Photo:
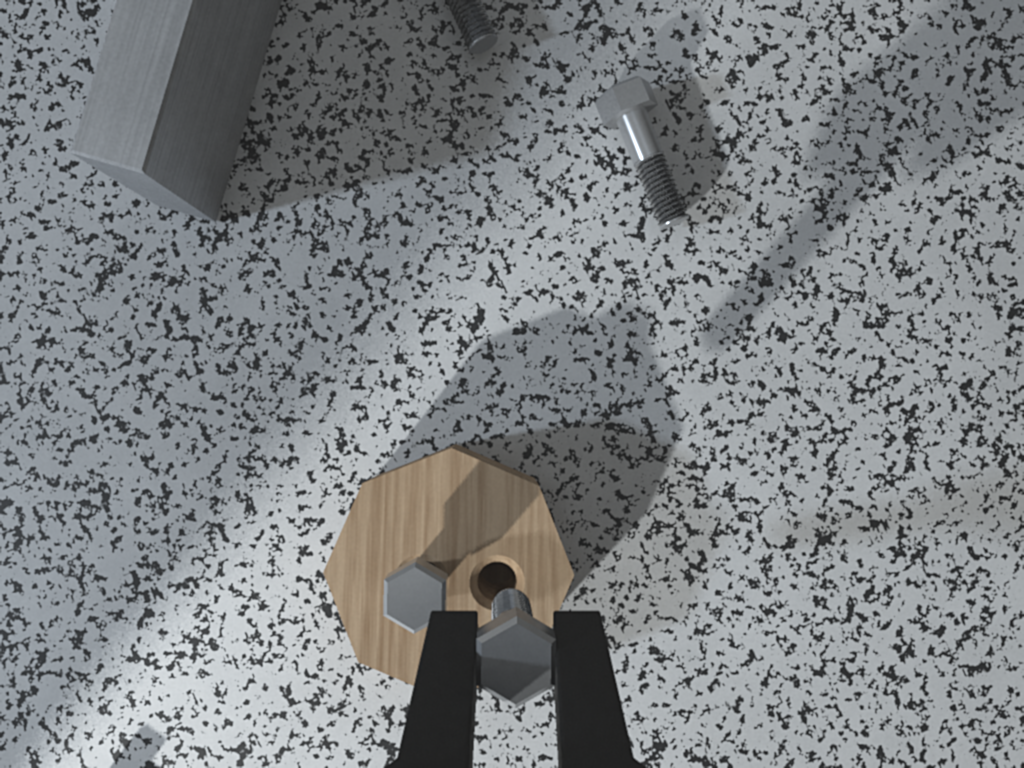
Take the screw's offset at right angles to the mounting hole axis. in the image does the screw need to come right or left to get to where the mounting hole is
left
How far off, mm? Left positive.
-2.8 mm
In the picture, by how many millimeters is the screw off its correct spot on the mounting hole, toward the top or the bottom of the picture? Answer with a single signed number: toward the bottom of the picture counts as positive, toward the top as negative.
+1.5 mm
